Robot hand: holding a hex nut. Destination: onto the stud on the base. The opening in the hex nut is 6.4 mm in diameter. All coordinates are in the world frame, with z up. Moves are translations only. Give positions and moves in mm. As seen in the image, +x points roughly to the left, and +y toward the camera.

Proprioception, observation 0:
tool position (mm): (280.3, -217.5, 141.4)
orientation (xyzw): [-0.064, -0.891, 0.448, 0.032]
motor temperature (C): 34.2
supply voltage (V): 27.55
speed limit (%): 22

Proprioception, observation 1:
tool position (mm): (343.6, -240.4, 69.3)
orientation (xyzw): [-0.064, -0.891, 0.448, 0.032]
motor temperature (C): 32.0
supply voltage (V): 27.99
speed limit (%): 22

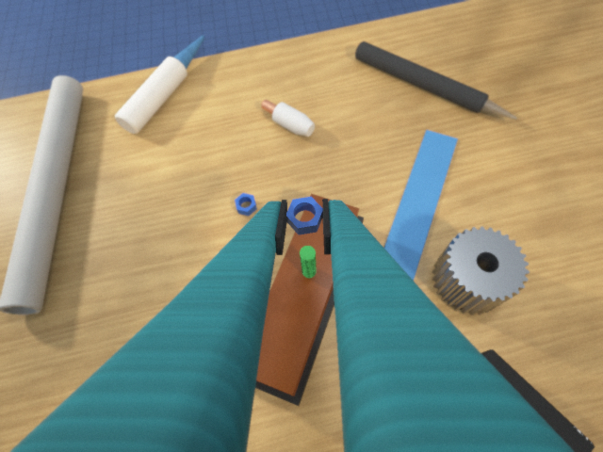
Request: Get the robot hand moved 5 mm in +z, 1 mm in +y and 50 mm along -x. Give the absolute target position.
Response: (293.6, -239.4, 74.3)

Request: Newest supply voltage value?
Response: 27.99 V

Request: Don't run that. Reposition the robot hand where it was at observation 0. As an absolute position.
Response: (280.3, -217.5, 141.4)
